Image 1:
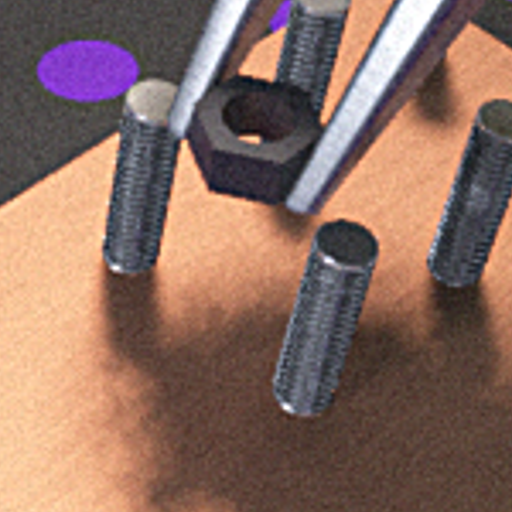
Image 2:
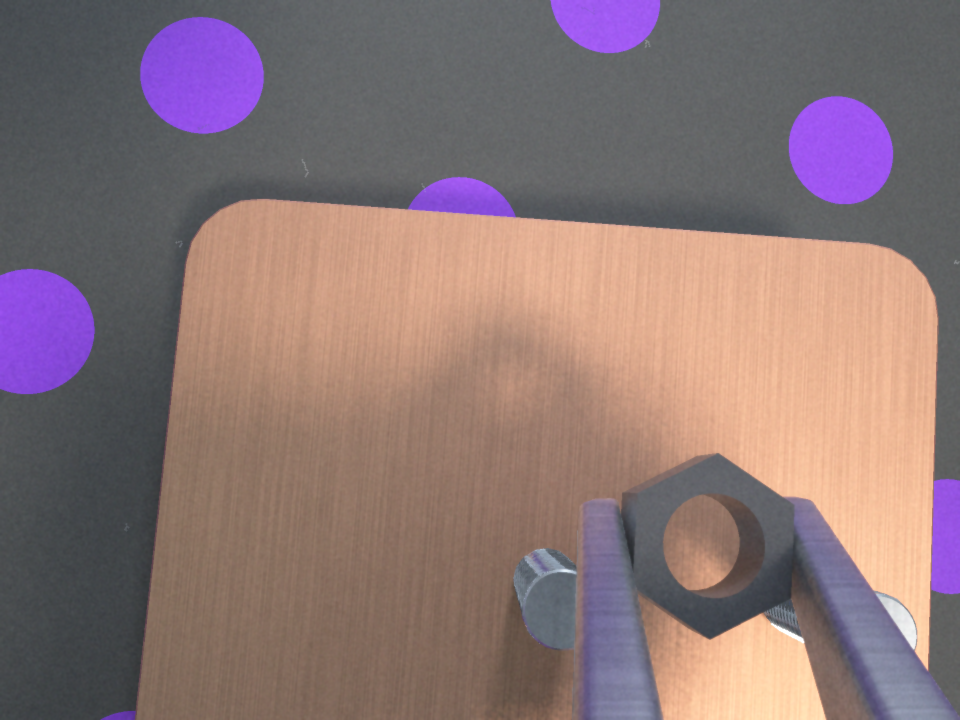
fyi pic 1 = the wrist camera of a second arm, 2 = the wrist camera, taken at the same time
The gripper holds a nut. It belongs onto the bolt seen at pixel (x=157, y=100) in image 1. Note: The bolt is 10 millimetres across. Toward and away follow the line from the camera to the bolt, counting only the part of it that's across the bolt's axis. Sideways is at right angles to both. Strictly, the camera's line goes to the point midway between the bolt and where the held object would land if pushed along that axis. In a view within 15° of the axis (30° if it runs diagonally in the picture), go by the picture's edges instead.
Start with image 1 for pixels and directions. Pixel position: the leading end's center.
(252, 162)

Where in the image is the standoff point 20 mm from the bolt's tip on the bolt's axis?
(175, 0)

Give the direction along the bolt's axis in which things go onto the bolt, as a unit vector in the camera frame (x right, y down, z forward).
[-0.12, 0.72, 0.68]

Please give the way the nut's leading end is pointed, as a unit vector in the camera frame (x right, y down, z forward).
[-0.07, 0.74, 0.67]

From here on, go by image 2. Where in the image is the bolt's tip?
(878, 634)

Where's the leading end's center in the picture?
(692, 541)

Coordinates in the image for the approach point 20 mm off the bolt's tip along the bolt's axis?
(954, 665)

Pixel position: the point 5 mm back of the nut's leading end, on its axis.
(704, 543)

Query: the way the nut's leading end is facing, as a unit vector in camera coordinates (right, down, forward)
[-0.05, 0.13, 0.99]

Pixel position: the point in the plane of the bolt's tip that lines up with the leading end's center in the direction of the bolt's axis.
(670, 534)

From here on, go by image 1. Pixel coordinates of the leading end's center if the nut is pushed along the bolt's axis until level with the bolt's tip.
(237, 225)

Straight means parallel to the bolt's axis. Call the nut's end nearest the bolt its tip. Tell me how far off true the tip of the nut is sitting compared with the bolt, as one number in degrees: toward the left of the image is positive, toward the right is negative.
-3°

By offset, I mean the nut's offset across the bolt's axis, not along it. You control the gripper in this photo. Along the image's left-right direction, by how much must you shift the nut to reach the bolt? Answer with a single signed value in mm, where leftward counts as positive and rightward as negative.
+15.3 mm

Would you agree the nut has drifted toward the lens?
Yes

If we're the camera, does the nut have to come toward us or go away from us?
away from us

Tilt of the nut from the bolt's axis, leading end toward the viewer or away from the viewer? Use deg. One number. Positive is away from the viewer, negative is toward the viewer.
-1

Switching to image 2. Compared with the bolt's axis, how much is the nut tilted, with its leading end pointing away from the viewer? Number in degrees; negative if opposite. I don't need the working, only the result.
-3
